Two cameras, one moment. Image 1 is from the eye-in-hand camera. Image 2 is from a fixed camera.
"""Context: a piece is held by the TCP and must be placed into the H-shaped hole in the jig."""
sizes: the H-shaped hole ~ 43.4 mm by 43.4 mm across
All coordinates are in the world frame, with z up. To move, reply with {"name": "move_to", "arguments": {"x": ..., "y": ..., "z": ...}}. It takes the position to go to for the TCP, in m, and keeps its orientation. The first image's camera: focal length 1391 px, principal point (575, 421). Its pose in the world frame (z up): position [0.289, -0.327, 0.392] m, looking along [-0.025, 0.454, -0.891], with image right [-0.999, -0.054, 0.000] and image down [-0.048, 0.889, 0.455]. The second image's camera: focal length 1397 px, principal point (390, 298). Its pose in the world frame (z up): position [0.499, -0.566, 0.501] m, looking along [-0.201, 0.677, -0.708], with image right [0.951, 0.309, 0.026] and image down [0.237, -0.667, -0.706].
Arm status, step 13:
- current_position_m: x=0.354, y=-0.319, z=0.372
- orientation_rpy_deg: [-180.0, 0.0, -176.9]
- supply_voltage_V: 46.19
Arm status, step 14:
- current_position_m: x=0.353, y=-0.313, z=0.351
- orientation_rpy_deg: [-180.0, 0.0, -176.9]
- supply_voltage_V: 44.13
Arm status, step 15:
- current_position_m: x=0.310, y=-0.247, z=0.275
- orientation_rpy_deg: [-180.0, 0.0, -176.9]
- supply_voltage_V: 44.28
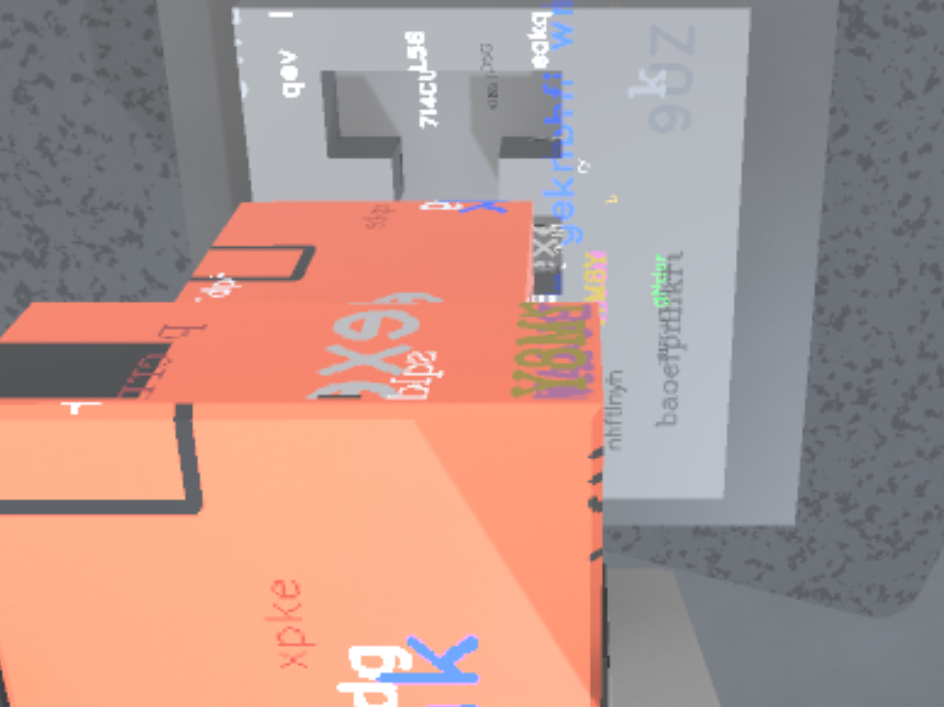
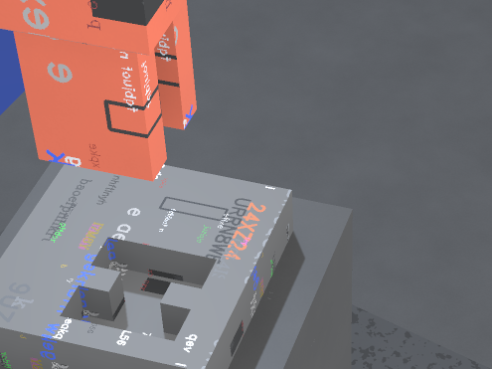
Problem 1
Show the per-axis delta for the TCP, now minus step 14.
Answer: x=-0.043, y=0.066, z=-0.076

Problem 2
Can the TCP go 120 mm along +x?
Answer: {"name": "move_to", "arguments": {"x": 0.430, "y": -0.247, "z": 0.275}}

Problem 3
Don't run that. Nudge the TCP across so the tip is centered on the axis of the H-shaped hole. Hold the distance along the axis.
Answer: {"name": "move_to", "arguments": {"x": 0.309, "y": -0.246, "z": 0.275}}
